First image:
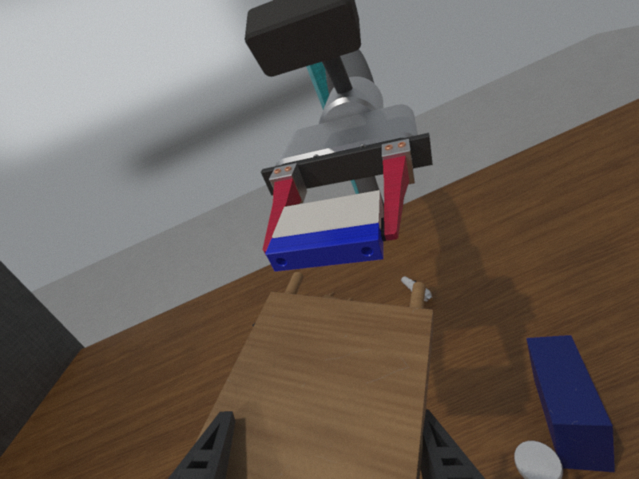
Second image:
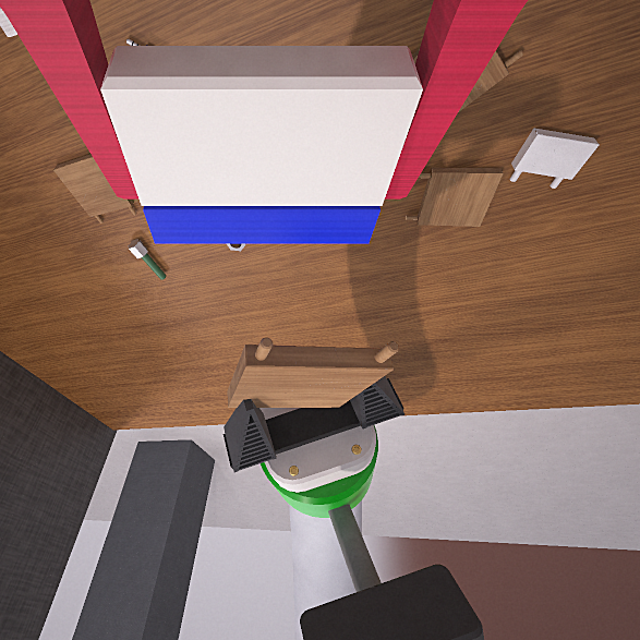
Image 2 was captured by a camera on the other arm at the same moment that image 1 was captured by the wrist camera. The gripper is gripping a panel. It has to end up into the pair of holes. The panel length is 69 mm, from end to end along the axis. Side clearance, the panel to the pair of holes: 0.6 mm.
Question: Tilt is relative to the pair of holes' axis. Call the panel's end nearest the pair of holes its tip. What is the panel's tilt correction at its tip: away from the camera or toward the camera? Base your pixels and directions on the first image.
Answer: The tip needs 7° away from the camera.

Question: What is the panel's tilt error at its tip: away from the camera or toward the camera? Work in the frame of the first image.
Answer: The tip is off by 7° toward the camera.

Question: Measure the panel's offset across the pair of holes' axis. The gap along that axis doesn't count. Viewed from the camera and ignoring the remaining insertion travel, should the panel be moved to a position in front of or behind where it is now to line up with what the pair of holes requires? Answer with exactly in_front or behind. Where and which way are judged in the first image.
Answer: behind

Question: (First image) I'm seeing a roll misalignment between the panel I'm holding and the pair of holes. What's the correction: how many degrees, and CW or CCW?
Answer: 3° CCW

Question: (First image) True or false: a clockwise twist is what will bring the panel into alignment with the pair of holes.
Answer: False

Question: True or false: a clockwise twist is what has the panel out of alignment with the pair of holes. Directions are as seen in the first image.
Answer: True

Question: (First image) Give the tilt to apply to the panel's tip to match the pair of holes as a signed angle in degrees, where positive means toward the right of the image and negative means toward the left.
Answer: -9°

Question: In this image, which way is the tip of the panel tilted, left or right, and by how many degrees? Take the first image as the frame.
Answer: Right, 9 degrees

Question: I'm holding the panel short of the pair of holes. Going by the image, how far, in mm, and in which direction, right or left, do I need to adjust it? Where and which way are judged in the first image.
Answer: 14.6 mm, left

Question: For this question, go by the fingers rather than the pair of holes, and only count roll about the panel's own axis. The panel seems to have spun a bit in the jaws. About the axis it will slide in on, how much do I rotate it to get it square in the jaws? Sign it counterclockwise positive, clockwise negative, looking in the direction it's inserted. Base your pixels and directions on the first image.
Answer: -15°

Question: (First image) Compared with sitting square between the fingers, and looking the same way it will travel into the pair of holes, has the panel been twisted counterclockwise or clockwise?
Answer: counterclockwise

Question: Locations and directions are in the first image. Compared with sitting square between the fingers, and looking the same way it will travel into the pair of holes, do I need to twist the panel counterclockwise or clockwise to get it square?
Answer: clockwise
